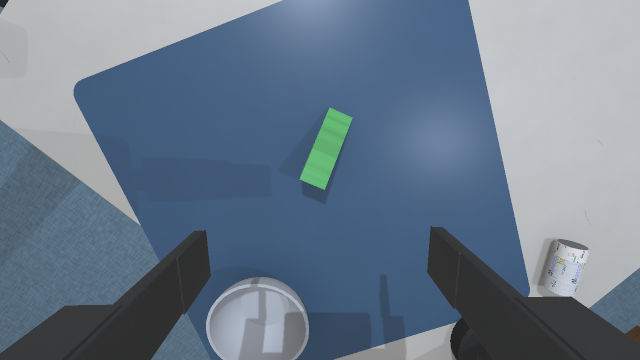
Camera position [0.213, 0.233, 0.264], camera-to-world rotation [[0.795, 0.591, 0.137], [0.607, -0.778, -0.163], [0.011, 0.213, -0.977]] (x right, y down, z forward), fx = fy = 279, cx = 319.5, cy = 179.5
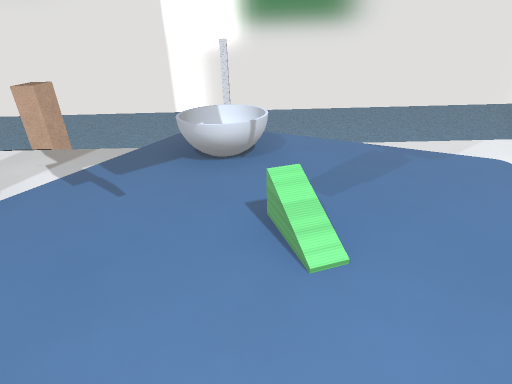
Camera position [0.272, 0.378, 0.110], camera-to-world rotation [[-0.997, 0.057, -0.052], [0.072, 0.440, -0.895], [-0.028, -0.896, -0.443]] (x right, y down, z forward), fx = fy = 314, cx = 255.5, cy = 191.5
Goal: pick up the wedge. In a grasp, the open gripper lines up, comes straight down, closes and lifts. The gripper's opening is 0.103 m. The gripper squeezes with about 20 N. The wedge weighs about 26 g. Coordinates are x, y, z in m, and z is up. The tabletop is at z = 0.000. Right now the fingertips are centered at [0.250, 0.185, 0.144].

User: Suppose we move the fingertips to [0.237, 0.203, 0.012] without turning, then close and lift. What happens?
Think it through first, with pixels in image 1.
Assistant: Open fingertips: [262, 163] and [375, 161]
Their height above the table: 0.012 m
Way in: clear.
The fingers overlap it by 0.021 m from their tips.
Width at the pads: 0.034 m
Once gripped, the pads press on it head-on.
Weight: about 26 g
Center of mass: [322, 155], 0.008 m horizontally from the middle of where it's gripped
The pads can hold that.
Answer: It's held firmly, and lifts cleanly.

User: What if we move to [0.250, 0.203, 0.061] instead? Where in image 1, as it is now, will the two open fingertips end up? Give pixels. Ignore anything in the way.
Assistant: [263, 183] and [401, 181]

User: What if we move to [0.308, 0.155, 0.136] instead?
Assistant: [274, 347] and [464, 343]

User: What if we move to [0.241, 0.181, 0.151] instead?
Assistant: [180, 256] and [414, 252]

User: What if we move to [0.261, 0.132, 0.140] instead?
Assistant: [173, 338] and [372, 334]

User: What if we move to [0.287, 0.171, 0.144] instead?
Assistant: [256, 315] and [464, 312]

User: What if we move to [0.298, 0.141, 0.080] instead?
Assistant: [264, 292] and [403, 290]

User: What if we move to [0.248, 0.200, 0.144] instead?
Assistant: [222, 228] and [446, 224]
